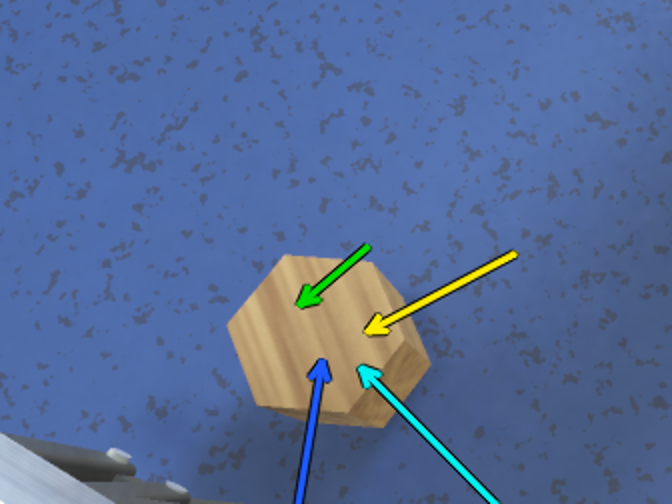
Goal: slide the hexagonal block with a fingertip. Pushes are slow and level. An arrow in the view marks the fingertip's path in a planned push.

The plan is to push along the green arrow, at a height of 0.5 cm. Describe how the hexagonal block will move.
It slides, and turns counterclockwise by about 30° (seen from above).
